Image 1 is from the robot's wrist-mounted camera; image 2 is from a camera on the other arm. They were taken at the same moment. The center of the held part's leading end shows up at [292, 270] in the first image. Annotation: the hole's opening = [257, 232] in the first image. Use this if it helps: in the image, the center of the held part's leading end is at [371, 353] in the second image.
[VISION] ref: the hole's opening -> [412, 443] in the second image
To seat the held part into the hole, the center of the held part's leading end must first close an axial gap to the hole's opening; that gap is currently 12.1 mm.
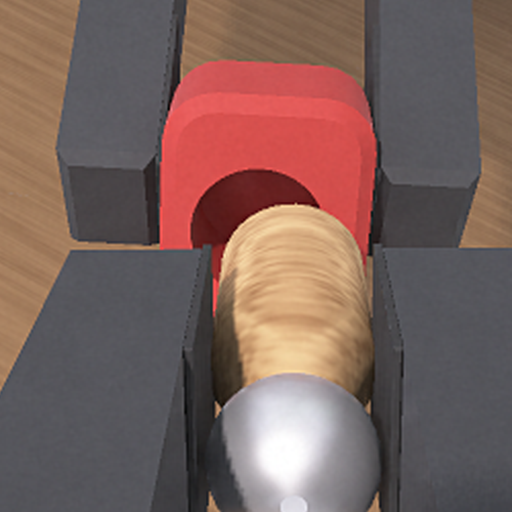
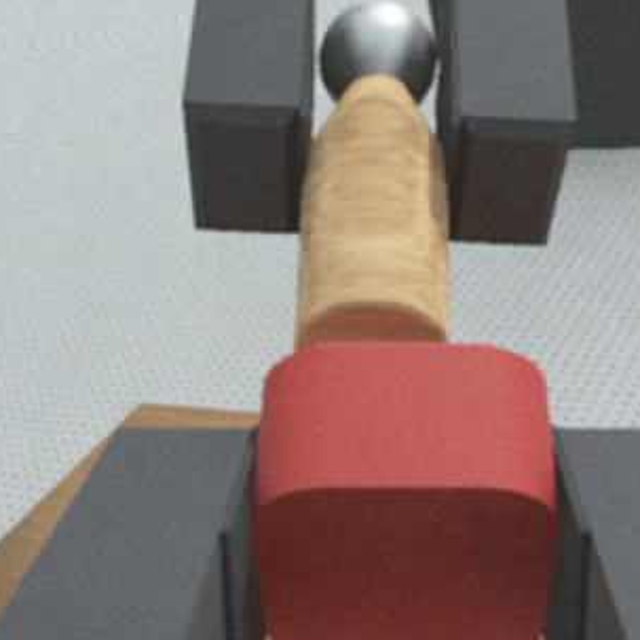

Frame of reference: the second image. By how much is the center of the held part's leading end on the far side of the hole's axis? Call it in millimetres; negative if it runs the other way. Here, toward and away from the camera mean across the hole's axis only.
0
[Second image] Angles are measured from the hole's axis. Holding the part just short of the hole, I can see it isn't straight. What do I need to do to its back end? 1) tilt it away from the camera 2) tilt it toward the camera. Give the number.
1
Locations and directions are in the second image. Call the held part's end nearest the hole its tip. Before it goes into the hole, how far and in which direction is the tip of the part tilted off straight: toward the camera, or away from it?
3° away from the camera
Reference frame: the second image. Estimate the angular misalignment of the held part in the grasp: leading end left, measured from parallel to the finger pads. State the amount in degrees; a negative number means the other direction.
0
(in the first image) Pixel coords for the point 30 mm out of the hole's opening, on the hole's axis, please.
[251, 337]
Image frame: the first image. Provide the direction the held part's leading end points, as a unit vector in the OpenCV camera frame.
[0.03, -0.35, 0.94]
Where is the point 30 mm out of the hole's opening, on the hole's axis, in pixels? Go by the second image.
[411, 239]
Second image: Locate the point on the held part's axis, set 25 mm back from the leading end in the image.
[375, 187]
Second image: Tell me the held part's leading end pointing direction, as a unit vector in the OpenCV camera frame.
[-0.01, 0.84, -0.55]
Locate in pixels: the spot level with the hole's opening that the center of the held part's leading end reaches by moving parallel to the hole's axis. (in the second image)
[370, 441]
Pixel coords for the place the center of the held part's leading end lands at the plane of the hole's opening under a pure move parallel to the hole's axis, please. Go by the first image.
[291, 232]
